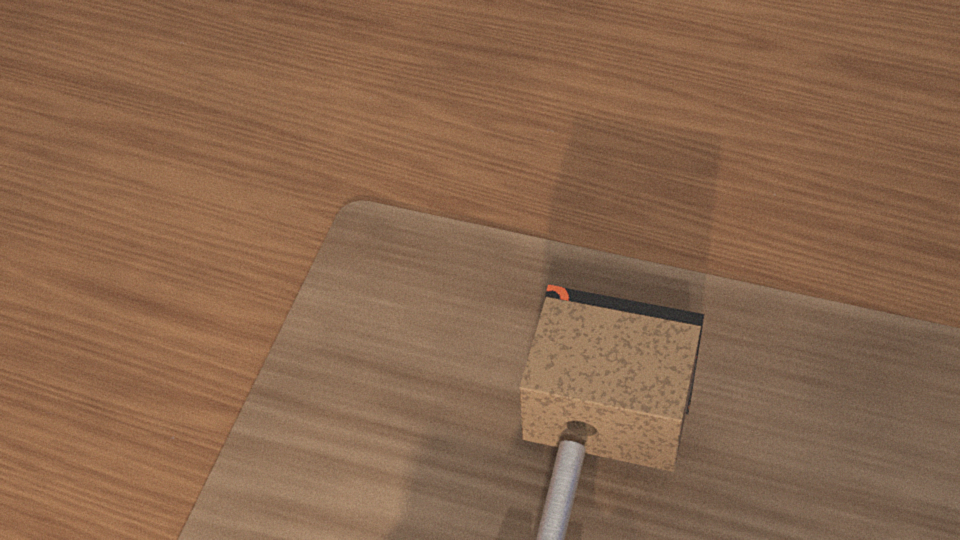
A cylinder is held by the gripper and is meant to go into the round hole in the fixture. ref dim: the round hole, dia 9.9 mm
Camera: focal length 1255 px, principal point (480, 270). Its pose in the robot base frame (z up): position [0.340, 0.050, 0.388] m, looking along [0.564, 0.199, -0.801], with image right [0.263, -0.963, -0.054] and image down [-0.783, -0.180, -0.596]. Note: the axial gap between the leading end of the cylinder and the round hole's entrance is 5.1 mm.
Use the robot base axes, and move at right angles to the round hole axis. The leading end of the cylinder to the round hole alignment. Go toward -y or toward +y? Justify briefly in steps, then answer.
Move to the right ≈ 1.2 mm, along [0.00, -0.99, -0.11]
Move away from the viewer ≈ -2.0 mm, along [0.00, 0.11, -0.99]
y: 1.2 × -0.99 + -2.0 × 0.11 = -1.4 mm
So: -y
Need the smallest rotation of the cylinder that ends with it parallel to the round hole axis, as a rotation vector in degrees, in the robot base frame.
[0, 9, 0]
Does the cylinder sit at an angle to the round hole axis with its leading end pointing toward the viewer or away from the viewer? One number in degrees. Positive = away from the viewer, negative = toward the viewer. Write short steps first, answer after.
Leading end at (572, 446)
20 mm back along its center line: (558, 505)
If it were straight, that would be at (558, 502)
The difference has a component of 4.2 px away from the viewer
At about 1.4 px/mm, that's 4.2 / 1.4 = 3.0 mm
Its tail end leans asin(3.0 / 20) = 9° that way, so its leading end points toward the viewer
So: -9
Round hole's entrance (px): (580, 430)
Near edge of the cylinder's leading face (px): (574, 441)
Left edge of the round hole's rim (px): (565, 426)
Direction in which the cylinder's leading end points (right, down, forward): [0.26, -0.86, 0.44]
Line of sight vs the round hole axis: 61°
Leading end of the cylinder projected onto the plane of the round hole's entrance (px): (576, 432)
